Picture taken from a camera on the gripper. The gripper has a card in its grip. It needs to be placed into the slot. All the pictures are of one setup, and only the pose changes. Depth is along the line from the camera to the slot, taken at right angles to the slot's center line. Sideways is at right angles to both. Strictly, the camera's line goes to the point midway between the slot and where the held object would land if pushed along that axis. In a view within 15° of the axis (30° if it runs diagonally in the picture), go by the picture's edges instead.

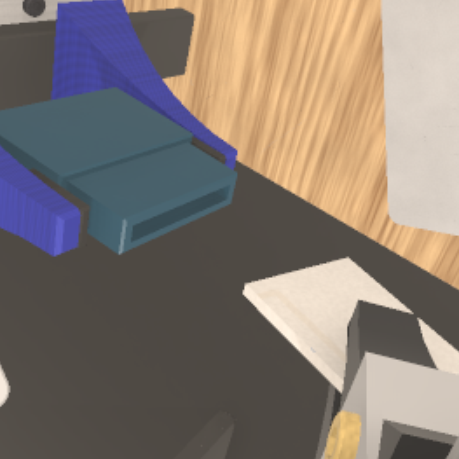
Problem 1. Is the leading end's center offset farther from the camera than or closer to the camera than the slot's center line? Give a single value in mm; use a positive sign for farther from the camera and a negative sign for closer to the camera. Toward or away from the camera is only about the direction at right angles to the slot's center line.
-2
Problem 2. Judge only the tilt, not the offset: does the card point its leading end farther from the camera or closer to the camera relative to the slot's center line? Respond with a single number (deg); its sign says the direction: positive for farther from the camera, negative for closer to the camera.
13
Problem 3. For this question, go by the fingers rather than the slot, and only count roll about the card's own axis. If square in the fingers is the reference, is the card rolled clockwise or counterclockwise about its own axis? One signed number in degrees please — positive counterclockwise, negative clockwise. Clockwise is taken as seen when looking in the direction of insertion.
0
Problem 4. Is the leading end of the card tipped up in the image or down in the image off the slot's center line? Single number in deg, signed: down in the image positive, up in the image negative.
-8
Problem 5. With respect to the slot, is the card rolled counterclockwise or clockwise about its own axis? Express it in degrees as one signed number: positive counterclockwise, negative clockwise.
-3
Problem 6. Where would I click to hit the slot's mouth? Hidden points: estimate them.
(184, 211)
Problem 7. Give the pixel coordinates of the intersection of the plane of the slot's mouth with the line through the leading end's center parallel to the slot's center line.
(185, 201)
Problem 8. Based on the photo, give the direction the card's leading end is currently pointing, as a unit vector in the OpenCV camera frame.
[-0.68, -0.55, 0.48]

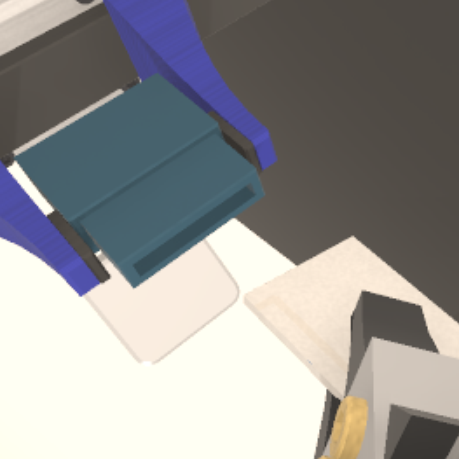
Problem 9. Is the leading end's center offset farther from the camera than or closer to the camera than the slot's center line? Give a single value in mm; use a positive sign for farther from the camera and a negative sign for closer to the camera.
5
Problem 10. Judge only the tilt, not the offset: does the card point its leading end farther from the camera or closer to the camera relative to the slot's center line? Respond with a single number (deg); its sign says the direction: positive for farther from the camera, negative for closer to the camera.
0
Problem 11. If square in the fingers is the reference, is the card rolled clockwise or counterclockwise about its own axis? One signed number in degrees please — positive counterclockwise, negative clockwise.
18
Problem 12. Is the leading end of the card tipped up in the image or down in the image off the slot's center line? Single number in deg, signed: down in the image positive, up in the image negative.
0
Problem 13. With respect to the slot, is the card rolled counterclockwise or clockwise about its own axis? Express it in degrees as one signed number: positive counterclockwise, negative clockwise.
-15
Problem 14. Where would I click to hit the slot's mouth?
(197, 228)
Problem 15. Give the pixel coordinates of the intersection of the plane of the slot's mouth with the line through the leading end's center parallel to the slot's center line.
(239, 211)
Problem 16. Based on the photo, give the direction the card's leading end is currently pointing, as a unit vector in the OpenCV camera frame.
[-0.68, -0.55, 0.48]

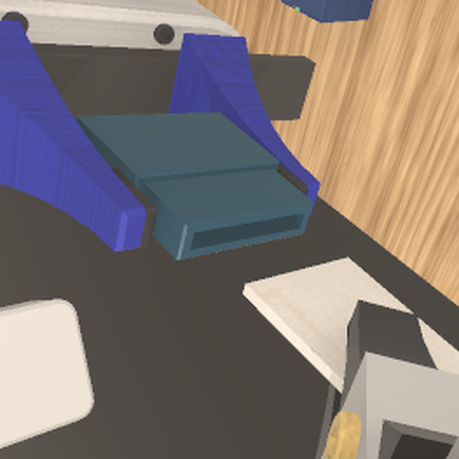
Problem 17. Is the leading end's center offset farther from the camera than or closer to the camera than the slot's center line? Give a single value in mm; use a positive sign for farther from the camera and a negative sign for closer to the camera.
0
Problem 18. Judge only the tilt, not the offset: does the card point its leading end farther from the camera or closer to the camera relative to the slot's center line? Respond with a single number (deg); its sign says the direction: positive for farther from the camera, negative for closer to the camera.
0
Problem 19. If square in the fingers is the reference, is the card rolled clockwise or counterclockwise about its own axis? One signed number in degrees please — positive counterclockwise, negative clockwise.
0
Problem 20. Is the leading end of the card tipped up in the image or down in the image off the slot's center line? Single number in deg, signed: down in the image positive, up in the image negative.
0
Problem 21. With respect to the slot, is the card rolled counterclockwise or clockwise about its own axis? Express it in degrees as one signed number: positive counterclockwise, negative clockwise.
0
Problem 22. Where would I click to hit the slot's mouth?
(251, 230)
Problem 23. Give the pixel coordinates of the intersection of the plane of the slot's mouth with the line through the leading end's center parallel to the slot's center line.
(251, 230)
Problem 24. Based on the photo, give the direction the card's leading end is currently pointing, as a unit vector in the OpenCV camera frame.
[-0.68, -0.55, 0.48]

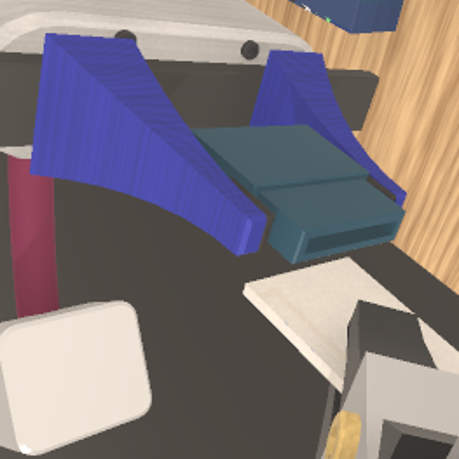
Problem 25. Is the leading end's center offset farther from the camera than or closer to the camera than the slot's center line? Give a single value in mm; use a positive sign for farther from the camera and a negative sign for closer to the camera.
-15
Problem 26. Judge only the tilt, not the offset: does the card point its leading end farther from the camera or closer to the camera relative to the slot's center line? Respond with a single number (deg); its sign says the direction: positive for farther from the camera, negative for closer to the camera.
0
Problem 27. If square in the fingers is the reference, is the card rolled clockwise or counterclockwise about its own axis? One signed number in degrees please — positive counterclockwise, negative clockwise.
0
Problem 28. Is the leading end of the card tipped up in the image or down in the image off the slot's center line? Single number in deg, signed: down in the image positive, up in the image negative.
0
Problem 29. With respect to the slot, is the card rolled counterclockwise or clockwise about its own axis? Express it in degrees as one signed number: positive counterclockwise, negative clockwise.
1
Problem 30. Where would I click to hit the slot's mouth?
(353, 236)
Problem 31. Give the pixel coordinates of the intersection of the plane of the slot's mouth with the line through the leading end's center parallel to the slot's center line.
(280, 256)
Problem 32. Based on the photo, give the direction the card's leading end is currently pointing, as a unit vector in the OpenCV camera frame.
[-0.68, -0.56, 0.48]

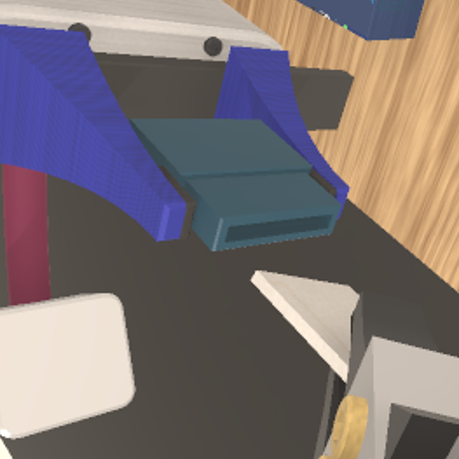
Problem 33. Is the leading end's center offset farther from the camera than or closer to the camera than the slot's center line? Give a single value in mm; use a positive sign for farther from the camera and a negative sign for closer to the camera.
-5
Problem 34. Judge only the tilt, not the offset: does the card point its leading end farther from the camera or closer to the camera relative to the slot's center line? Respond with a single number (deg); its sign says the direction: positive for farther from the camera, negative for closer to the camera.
3
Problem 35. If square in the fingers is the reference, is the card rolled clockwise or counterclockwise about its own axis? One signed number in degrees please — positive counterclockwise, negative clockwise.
-18
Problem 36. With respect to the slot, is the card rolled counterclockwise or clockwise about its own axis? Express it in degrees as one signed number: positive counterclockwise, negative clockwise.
-18
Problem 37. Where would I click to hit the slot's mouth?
(281, 227)
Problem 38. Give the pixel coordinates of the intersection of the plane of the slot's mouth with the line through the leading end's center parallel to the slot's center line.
(253, 230)
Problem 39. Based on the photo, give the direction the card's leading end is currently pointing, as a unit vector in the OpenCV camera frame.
[-0.63, -0.52, 0.58]

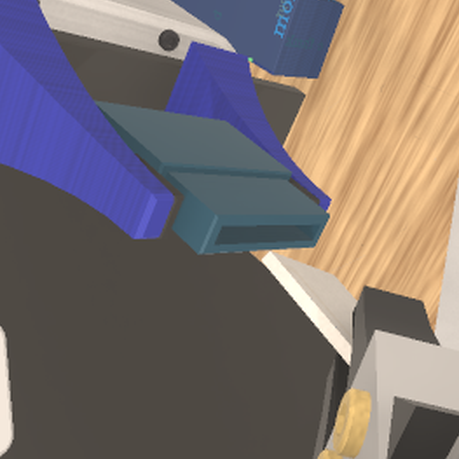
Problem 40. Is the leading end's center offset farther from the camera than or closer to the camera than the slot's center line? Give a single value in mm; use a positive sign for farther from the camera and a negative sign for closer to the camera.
1
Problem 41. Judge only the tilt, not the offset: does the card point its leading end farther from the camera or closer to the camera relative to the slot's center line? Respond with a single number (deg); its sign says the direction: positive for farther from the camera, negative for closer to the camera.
-4
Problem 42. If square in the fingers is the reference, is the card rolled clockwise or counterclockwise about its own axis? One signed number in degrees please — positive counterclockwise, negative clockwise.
-29
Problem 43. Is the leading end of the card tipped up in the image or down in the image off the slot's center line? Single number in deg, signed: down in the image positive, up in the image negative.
-8
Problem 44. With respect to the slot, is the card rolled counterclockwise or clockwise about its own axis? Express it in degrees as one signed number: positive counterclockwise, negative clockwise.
-18
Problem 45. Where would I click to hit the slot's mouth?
(271, 233)
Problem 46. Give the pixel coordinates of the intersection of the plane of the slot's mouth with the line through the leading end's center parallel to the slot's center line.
(270, 242)
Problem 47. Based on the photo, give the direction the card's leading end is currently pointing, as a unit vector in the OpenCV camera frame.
[-0.64, -0.67, 0.39]

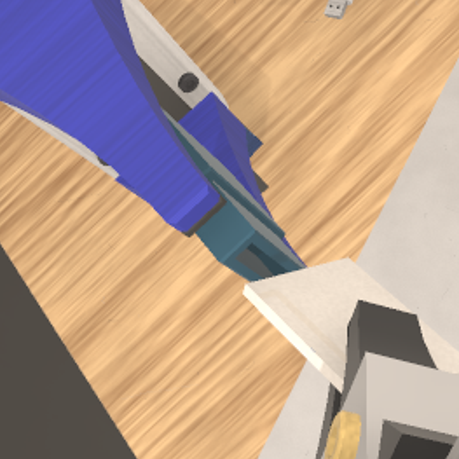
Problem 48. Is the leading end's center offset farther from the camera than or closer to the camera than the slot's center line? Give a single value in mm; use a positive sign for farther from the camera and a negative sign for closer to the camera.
0
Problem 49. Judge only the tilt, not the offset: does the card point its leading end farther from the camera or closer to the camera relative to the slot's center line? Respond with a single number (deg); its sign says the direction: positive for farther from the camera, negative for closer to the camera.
5
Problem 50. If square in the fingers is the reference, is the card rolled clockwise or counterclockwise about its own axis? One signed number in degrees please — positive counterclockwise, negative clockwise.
0
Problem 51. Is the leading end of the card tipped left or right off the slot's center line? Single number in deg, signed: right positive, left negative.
-5
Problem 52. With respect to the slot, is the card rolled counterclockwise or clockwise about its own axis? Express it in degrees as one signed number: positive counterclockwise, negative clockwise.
39
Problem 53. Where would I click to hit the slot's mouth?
(275, 273)
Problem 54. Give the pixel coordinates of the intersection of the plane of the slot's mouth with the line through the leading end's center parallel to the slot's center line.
(288, 262)
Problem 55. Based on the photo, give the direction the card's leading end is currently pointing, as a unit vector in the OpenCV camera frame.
[-0.68, -0.55, 0.48]

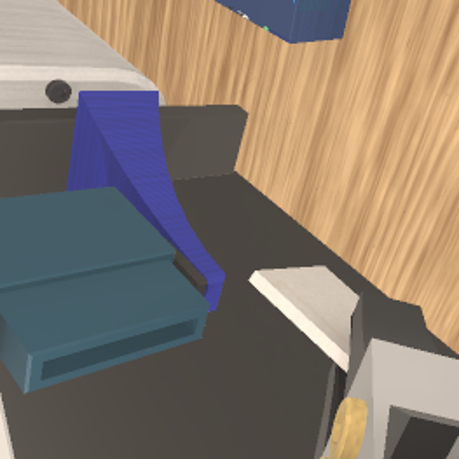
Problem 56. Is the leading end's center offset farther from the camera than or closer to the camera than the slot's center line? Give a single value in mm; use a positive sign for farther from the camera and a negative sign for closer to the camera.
8
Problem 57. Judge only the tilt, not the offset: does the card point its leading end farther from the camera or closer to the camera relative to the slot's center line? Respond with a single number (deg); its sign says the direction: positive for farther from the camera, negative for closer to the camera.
-12
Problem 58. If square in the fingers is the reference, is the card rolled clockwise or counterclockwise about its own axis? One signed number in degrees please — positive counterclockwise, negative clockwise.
-19
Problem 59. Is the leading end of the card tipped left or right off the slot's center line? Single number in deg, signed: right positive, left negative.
-2
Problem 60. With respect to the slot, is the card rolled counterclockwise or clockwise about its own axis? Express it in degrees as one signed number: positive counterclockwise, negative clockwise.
-20
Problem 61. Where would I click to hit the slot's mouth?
(126, 346)
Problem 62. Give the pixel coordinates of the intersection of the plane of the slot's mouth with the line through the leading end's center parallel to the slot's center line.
(272, 256)
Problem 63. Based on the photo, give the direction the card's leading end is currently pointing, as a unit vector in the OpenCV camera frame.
[-0.74, -0.62, 0.28]
